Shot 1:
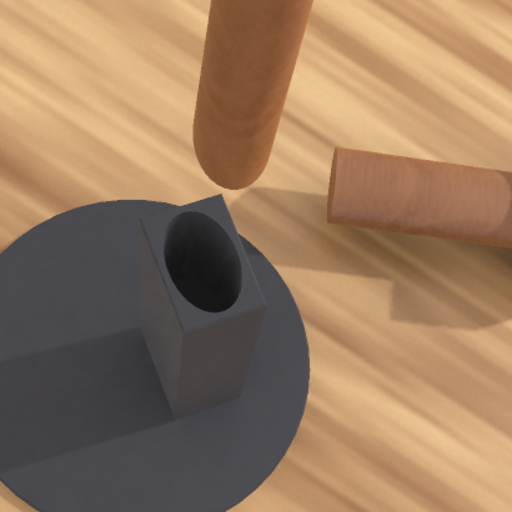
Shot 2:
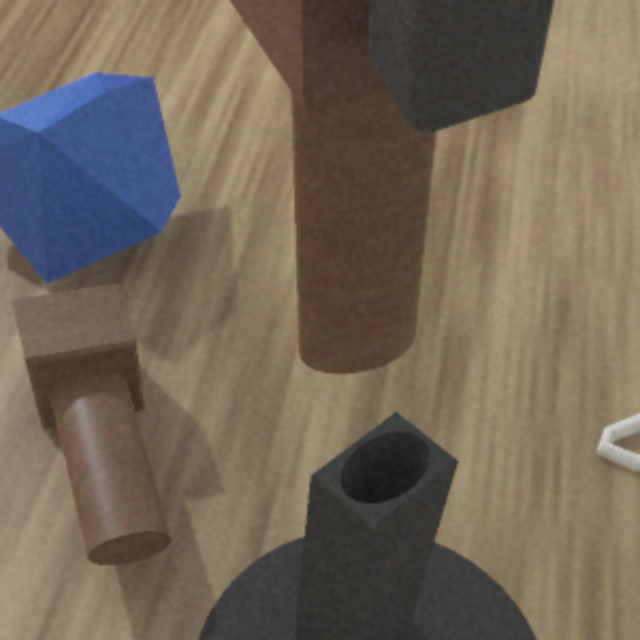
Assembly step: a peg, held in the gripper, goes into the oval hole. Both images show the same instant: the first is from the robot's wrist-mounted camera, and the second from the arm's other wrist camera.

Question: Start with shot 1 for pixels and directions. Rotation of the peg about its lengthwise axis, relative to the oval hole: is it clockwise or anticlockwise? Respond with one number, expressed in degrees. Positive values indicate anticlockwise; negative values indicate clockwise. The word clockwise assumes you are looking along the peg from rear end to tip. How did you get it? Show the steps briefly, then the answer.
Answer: Across its tip, its midline runs from [193, 129] to [271, 137]
Matched to the oval hole, that would run from [195, 143] to [269, 124]
So it's rolled about 23° clockwise
Answer: -23
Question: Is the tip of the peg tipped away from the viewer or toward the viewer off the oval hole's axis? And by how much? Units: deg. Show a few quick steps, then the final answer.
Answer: If it were straight, the peg would be seen about 29° from end-on
It's seen about 33° from end-on
Its rear end leans 33 - 29 = 4° away from the viewer, so its tip points toward the viewer
Answer: Toward, 4°
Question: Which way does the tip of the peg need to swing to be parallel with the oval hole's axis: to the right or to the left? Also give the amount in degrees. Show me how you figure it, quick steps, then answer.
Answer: Tip at [232, 133]
20 mm back along its center line: [250, 49]
If it were straight, that would be at [243, 56]
The difference has a component of 5.6 px to the right
At about 7.76 px/mm, that's 5.6 / 7.76 = 0.7 mm
Its rear end leans asin(0.7 / 20) = 2° that way, so its tip points to the left
Answer: Right, 2°
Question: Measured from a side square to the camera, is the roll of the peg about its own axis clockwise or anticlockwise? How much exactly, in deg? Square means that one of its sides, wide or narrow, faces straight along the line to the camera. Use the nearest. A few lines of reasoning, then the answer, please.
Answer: Across its tip, its midline runs from [193, 129] to [271, 137]
Square to the camera, that would run from [193, 124] to [271, 143]
So it's rolled about 9° anticlockwise
Answer: Anticlockwise, 9°
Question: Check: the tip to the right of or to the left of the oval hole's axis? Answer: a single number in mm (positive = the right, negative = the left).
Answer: 2.0
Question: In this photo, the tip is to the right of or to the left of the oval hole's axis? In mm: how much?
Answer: Right, 2.0 mm
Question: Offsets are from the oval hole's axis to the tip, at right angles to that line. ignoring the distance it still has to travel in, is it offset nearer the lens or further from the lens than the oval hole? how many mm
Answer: further from the lens, 7.8 mm
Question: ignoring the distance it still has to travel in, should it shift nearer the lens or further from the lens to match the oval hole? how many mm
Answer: nearer the lens, 7.8 mm
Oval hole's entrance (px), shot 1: [202, 261]
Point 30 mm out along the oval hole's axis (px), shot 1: [212, 182]
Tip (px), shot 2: [357, 342]
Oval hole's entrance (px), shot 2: [385, 466]
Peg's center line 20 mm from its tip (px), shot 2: [361, 236]
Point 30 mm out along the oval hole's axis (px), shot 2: [409, 348]
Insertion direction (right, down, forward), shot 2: [-0.10, 0.57, 0.82]
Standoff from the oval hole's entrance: 30.9 mm
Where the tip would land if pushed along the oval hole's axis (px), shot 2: [340, 466]
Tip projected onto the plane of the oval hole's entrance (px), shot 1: [219, 221]
